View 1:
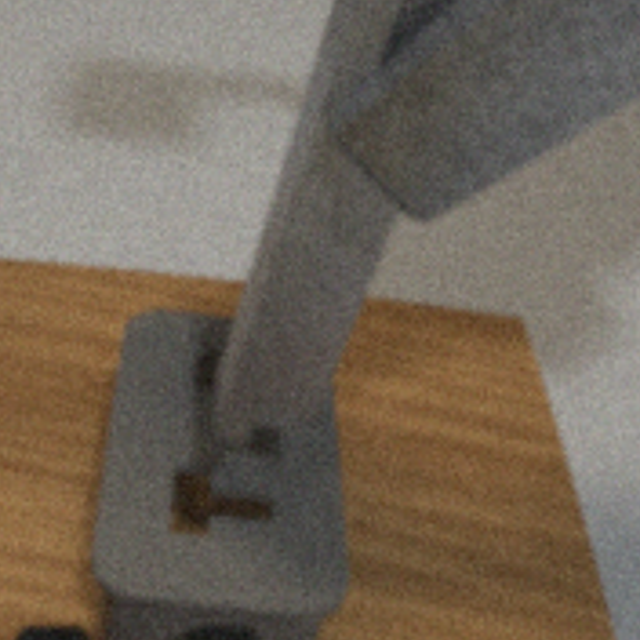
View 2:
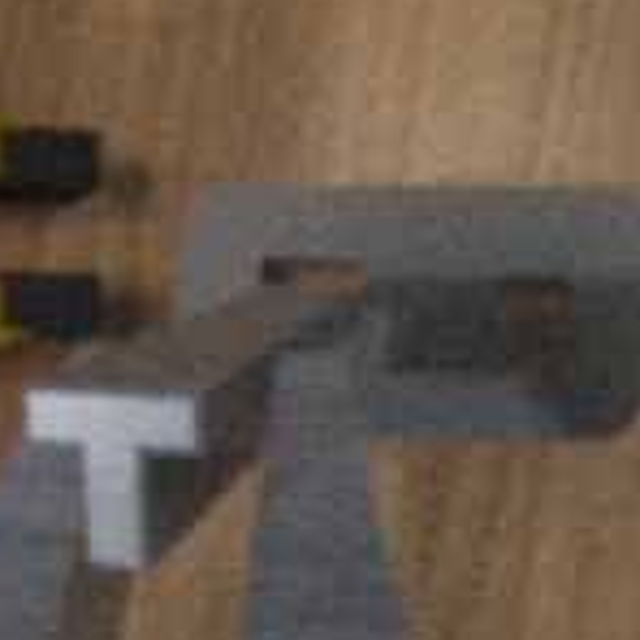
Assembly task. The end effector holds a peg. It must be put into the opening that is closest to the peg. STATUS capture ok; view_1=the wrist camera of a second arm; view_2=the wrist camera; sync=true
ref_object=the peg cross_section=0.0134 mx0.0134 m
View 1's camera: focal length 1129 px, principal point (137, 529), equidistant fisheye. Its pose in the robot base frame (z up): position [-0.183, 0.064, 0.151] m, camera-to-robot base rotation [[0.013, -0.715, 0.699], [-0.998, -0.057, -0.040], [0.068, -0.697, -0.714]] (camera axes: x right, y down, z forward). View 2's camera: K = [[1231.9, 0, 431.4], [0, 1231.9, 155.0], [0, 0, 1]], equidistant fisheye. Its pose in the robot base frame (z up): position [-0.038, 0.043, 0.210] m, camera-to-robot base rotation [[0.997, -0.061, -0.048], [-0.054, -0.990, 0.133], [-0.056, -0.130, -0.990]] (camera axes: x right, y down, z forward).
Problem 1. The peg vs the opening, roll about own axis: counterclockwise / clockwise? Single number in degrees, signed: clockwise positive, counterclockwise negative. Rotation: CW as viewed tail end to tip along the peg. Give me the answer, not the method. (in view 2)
0
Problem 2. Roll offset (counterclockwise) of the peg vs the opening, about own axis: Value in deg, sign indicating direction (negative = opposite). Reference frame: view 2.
0
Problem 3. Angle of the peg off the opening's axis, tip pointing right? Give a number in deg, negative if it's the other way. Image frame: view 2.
2
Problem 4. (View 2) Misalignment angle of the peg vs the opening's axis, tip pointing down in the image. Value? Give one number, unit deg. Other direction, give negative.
-7
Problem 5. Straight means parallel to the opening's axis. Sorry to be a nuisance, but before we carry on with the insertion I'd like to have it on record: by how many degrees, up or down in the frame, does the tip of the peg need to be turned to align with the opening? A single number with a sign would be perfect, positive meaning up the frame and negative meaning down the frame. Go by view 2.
-7°
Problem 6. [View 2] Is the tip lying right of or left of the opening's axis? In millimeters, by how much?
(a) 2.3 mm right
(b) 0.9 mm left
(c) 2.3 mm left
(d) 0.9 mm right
a
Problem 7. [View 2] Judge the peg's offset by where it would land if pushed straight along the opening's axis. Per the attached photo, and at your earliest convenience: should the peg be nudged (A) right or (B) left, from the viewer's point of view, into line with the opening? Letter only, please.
B
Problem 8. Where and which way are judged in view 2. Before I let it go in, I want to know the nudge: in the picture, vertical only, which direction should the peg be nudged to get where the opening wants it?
Up
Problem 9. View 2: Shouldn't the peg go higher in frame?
Yes
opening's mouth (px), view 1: (222, 502)
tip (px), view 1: (261, 416)
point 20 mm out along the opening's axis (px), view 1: (239, 396)
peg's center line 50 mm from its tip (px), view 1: (374, 100)
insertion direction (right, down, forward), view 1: [-0.07, 0.70, 0.71]
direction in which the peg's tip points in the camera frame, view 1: [-0.19, 0.65, 0.73]
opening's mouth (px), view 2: (310, 309)
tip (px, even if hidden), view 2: (310, 337)
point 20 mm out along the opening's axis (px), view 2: (286, 308)
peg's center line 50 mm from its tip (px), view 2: (206, 413)
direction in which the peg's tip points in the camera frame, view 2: [0.09, 0.01, 1.00]
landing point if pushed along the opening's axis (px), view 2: (326, 336)
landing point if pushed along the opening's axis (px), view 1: (247, 494)
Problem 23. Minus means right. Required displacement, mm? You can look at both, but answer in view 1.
3.5 mm
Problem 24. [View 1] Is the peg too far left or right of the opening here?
right
